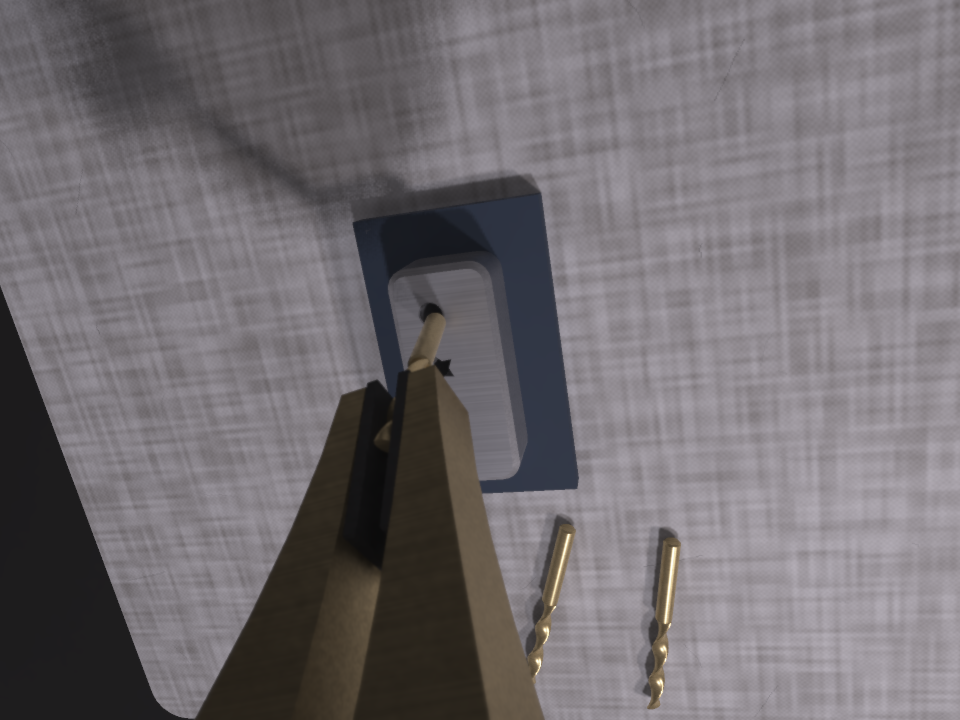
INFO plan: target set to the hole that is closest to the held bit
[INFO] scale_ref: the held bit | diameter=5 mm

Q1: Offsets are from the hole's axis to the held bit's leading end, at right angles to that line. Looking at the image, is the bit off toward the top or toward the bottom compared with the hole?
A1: It's off toward the bottom of the image.

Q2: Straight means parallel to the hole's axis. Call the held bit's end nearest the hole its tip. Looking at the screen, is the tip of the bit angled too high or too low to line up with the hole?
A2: Too high

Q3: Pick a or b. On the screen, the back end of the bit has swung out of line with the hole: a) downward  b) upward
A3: a

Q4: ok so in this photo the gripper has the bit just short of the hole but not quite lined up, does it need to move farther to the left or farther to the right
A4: farther to the left

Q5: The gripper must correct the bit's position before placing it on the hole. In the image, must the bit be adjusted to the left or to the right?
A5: To the left

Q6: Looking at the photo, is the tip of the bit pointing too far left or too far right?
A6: It's pointing too far left.

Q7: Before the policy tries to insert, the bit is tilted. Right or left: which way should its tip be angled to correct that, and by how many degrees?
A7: Right, 7 degrees

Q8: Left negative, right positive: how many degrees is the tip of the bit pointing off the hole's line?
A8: -7°
